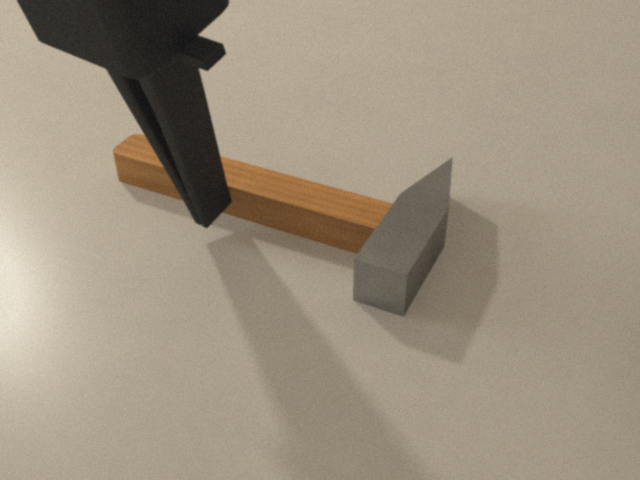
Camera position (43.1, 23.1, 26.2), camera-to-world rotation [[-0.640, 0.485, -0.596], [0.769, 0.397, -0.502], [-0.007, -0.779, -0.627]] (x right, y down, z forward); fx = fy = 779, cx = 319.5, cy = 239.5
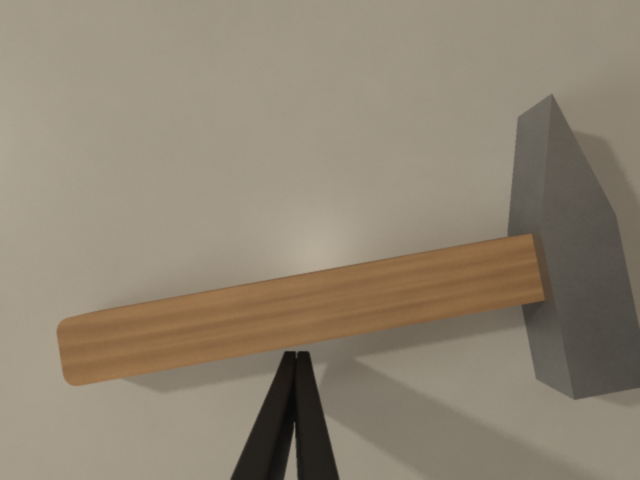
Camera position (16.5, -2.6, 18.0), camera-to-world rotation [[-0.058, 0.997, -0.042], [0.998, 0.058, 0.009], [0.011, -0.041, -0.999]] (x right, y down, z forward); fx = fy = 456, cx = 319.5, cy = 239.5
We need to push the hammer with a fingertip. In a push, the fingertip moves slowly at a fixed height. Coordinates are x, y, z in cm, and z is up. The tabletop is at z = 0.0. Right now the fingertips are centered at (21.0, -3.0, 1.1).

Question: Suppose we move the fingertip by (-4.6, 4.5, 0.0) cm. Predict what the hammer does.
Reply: It slides, and turns clockwise by about 30° (seen from above).

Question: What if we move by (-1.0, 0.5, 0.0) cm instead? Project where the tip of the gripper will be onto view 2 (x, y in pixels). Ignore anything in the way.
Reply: (312, 350)
